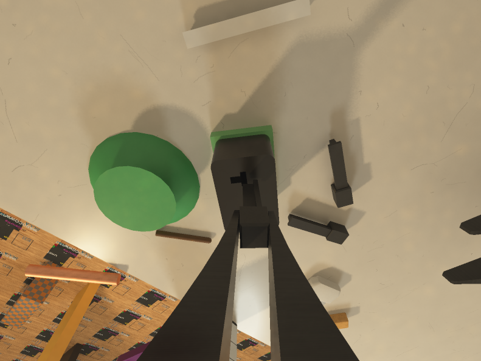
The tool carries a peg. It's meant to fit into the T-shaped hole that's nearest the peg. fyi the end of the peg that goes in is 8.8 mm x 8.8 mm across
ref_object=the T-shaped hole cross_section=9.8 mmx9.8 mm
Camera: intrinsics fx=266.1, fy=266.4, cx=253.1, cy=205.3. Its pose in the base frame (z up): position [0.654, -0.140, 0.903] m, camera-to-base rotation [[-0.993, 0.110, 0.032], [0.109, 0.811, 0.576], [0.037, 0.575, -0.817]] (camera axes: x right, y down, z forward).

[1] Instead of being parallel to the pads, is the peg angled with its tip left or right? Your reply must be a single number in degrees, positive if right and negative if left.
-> -4
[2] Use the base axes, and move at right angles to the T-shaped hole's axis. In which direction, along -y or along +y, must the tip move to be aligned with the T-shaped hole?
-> -y
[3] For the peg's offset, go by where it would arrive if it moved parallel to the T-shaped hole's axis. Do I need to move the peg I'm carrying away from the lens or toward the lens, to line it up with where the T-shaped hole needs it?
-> I need to move it toward the lens.
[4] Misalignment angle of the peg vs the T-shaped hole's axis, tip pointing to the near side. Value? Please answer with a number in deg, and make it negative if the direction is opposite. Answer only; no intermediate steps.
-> -9
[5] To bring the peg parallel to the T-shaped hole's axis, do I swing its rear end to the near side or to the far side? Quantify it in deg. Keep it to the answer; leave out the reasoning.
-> far side, 9°
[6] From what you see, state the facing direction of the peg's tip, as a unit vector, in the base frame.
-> [0.03, 0.15, -0.99]
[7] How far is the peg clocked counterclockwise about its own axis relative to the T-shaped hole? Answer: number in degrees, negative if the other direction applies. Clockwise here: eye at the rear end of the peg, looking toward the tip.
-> -7
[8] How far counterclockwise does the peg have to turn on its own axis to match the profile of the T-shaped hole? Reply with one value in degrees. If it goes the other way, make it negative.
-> 7
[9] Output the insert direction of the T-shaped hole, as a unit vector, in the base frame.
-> [0.00, 0.00, -1.00]
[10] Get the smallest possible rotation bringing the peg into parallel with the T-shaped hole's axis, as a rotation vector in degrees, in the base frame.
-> [-9, 2, 0]
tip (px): [250, 186]
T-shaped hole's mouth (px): [238, 179]
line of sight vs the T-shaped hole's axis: 30°
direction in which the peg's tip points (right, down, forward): [-0.05, -0.45, 0.89]
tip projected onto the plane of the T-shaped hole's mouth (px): [249, 183]
